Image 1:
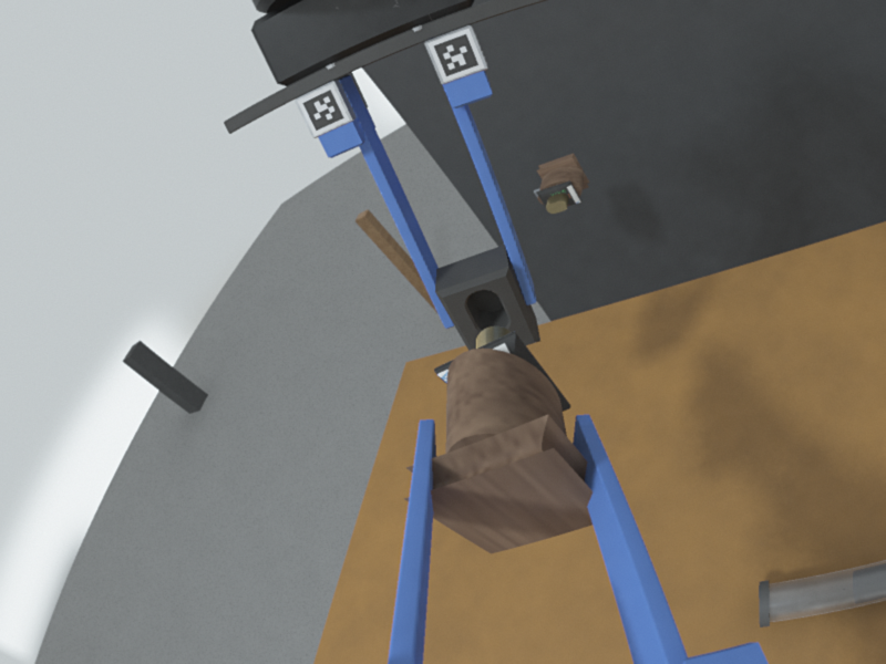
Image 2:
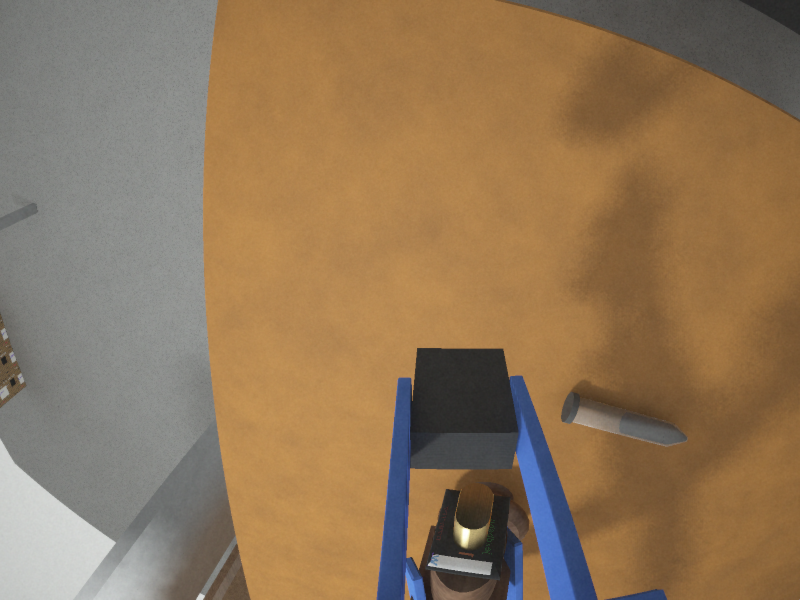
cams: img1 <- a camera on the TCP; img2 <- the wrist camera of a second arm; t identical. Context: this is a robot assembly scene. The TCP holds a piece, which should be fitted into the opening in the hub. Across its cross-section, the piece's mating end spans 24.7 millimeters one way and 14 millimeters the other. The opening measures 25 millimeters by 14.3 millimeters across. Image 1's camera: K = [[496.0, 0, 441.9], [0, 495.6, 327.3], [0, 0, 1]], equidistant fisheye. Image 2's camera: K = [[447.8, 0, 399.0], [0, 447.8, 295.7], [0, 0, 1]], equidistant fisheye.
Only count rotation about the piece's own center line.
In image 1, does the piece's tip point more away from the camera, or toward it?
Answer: away
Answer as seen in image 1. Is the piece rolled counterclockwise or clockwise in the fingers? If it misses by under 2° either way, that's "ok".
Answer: counterclockwise
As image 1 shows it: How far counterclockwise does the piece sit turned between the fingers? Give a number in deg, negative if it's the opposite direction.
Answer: 31.7
